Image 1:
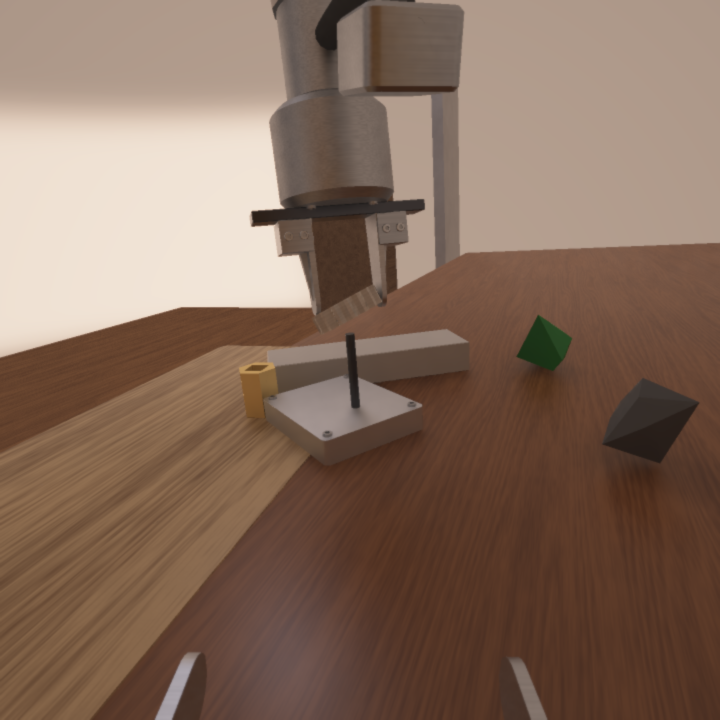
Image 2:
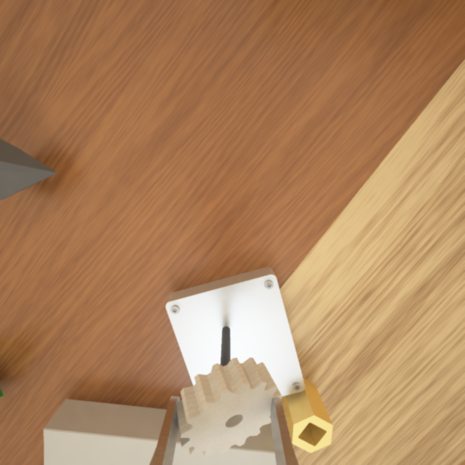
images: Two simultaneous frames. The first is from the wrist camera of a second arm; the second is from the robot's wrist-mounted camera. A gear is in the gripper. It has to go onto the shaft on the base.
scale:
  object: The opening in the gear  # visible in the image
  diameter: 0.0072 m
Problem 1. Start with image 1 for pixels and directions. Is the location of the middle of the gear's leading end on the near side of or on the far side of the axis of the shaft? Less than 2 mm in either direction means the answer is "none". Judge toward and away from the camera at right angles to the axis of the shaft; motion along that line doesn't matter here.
Near side
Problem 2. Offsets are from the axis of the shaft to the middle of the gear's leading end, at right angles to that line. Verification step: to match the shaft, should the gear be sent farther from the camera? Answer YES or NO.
YES
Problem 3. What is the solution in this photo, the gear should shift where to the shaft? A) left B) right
A
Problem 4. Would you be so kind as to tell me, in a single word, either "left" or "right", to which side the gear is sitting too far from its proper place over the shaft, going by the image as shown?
right
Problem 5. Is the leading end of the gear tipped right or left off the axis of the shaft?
Right
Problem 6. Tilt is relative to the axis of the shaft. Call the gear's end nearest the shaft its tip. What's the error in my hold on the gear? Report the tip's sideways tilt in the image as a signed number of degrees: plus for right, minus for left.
24°
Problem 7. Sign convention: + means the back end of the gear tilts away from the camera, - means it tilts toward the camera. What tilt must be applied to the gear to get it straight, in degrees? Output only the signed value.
-10
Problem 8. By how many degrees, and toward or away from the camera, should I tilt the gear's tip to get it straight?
10 degrees, away from the camera.
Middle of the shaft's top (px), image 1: (349, 333)
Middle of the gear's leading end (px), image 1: (351, 317)
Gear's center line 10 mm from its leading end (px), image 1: (343, 302)
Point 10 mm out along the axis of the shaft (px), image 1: (348, 317)
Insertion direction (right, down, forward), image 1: [0.07, 0.95, 0.29]
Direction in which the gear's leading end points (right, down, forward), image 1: [0.48, 0.87, 0.12]
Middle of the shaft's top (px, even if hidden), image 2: (225, 387)
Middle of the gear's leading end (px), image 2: (224, 393)
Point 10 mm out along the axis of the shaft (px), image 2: (224, 405)
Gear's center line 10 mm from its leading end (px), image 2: (233, 418)
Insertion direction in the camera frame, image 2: [0.00, -0.19, 0.98]
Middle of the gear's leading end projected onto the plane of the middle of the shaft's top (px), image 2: (224, 374)
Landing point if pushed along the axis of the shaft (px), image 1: (353, 335)
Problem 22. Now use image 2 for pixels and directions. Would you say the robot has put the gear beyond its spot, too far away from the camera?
No
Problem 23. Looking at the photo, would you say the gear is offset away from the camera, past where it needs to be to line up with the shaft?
No
